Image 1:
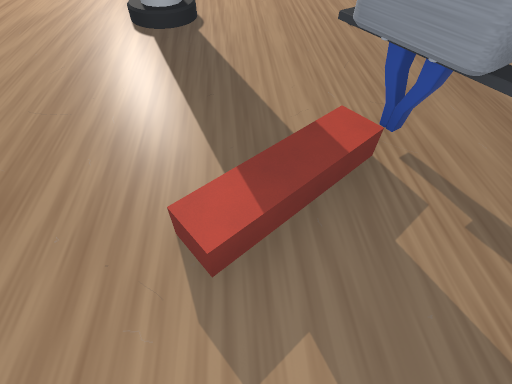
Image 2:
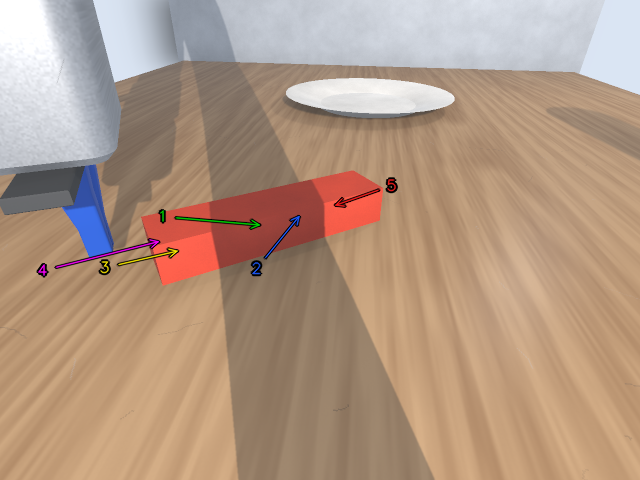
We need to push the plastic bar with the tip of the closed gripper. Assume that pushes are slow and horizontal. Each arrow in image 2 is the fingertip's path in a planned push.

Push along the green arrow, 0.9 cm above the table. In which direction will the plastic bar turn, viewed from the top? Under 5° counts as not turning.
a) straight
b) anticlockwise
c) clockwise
b
